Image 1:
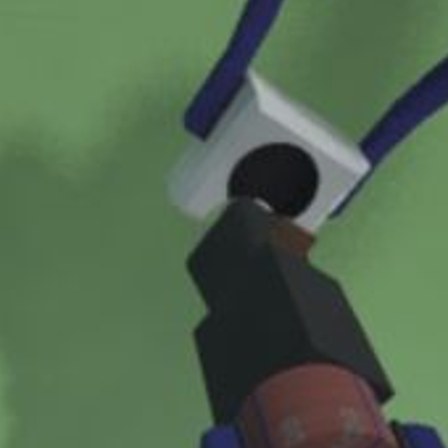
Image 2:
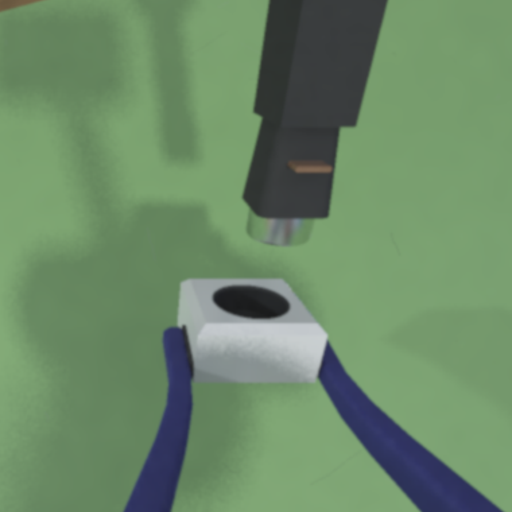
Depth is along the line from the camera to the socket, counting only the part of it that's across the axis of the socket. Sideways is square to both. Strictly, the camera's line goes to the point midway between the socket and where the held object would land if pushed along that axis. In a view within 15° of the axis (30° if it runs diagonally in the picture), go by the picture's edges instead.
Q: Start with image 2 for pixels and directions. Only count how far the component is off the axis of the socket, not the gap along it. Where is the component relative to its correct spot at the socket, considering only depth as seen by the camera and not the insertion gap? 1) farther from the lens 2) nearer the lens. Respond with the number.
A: 1

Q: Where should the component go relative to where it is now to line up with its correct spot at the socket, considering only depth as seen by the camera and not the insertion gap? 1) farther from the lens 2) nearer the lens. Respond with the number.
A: 2

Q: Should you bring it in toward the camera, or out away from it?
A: In toward the camera

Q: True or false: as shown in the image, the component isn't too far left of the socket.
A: True

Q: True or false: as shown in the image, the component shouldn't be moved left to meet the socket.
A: False

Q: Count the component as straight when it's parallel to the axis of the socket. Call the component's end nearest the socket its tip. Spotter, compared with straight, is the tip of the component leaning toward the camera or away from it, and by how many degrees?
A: Away from the camera, 2°

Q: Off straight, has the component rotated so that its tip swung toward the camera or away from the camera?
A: Away from the camera
